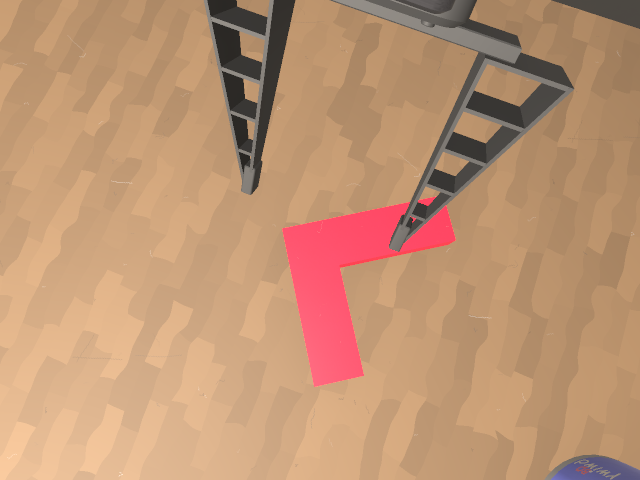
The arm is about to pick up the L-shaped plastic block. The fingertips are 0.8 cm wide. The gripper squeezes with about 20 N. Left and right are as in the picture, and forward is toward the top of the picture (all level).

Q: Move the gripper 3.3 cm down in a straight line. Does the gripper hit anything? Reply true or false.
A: true
